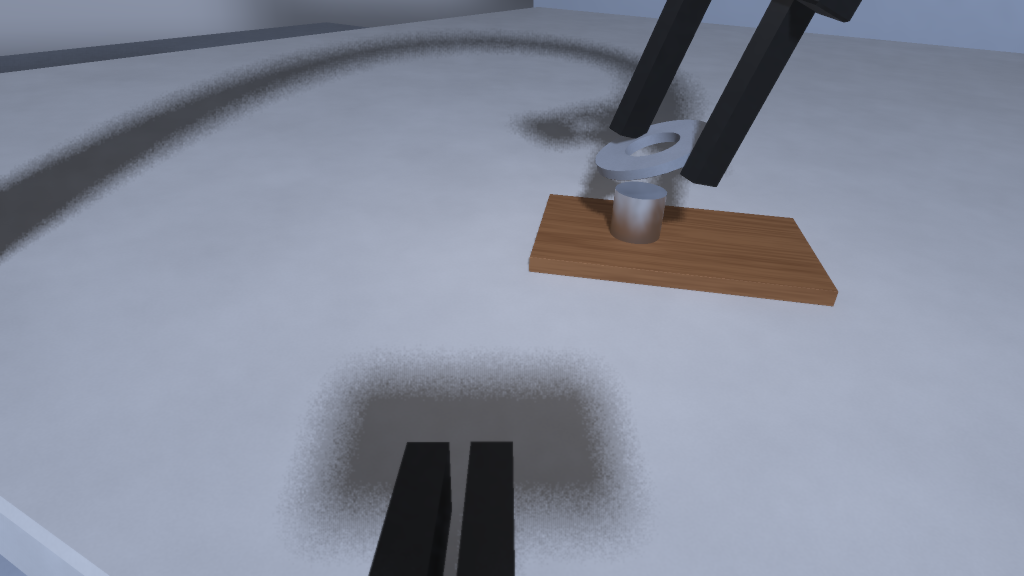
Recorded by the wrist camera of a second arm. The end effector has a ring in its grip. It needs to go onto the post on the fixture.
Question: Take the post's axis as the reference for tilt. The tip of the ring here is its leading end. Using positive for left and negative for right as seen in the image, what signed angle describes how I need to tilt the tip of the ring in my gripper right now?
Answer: 20.5°
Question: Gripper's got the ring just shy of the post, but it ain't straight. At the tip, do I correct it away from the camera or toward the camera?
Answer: Toward
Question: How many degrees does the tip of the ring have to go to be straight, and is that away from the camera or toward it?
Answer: 6.1°, toward the camera
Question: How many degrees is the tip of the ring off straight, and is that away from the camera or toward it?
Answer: 6.1°, away from the camera
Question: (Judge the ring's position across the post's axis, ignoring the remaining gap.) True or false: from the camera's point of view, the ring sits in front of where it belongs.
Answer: False
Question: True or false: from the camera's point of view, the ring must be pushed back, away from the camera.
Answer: False
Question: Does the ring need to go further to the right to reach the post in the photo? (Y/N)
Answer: N
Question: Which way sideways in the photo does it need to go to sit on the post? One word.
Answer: left
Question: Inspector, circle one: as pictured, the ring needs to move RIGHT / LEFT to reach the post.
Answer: Left
